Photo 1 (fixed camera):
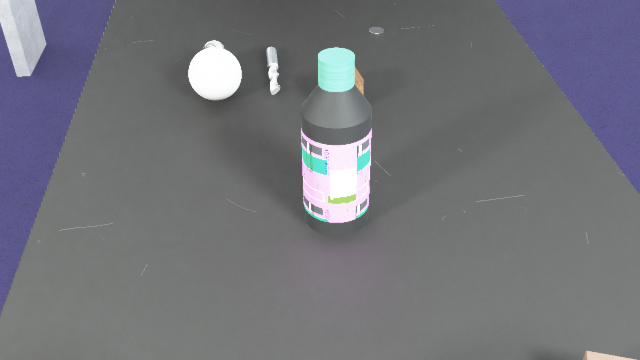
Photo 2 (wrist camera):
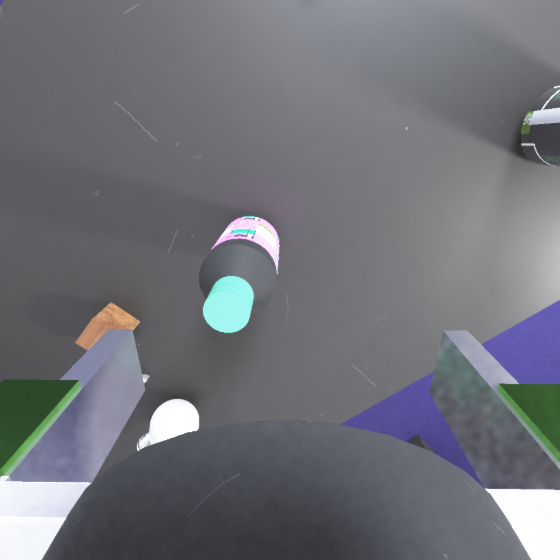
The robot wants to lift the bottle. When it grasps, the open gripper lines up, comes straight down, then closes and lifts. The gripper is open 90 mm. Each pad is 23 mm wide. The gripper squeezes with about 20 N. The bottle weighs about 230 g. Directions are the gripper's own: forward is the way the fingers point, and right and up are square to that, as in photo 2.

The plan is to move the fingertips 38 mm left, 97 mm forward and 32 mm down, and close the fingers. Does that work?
Yes.
